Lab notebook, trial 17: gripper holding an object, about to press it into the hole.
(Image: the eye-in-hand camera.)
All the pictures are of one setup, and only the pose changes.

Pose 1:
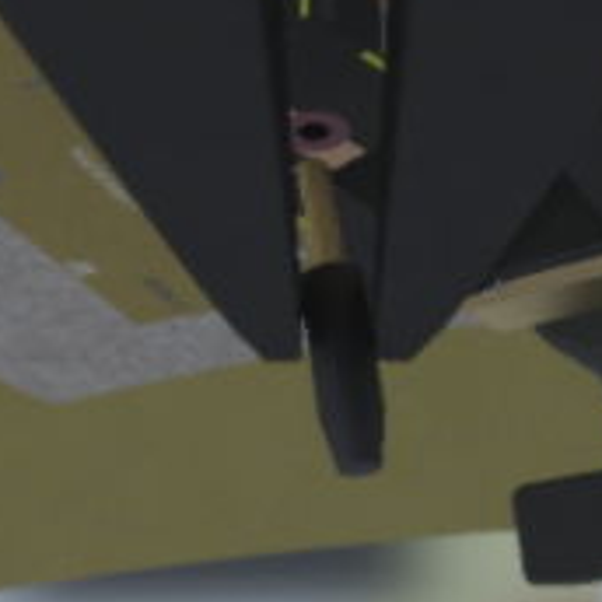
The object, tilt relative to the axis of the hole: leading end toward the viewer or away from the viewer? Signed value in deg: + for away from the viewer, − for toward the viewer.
0
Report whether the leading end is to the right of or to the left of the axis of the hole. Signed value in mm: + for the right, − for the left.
0
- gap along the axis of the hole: 9 mm

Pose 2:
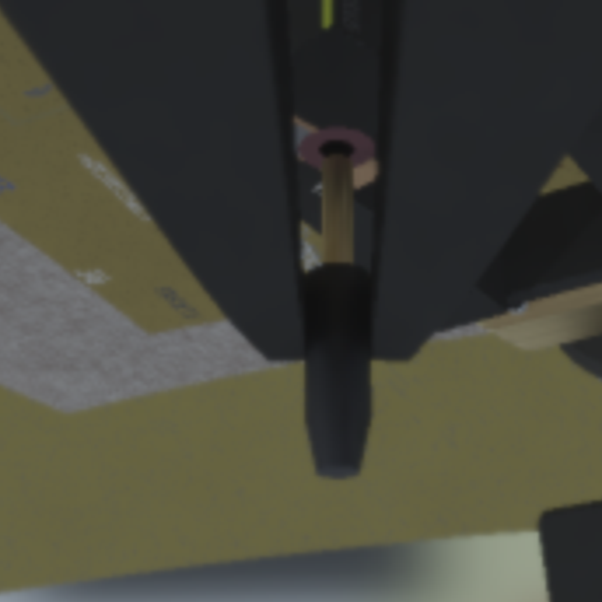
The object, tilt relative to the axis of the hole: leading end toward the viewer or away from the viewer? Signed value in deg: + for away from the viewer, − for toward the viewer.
-2
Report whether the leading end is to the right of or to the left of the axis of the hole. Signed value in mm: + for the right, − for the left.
0
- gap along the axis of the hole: 1 mm

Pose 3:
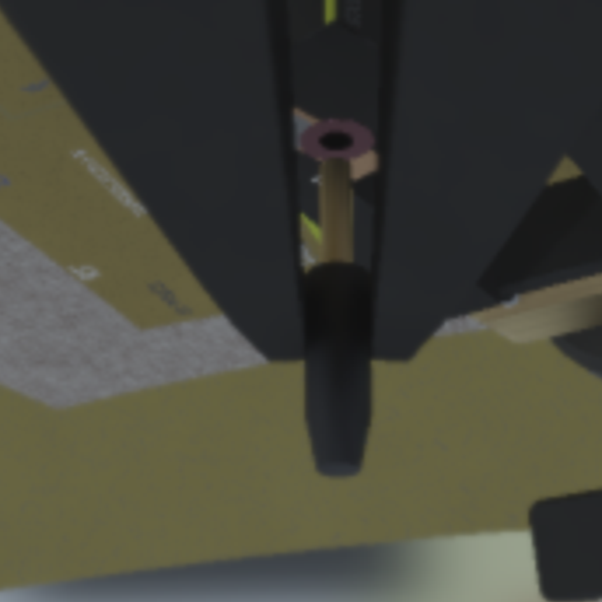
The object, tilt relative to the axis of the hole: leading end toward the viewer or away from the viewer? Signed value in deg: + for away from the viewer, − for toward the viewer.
0
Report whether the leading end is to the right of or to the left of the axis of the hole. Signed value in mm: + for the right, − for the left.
0
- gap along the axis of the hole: 4 mm

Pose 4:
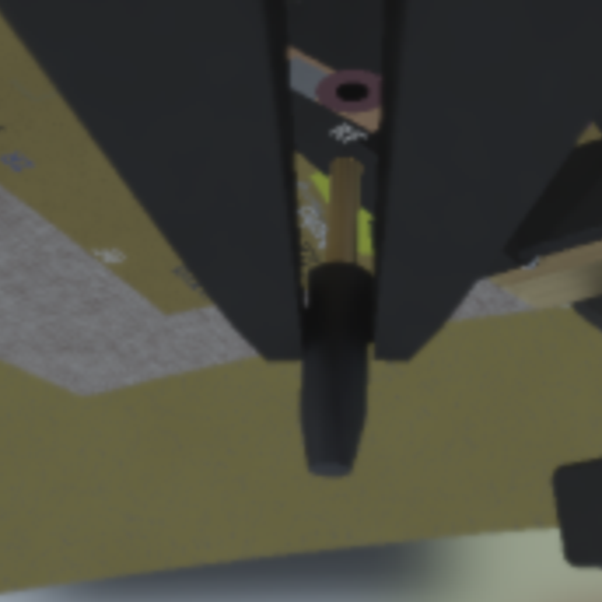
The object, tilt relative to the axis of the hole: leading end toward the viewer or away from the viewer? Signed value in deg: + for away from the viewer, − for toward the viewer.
0
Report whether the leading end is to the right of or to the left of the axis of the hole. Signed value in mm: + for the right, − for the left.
-1
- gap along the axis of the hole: 12 mm
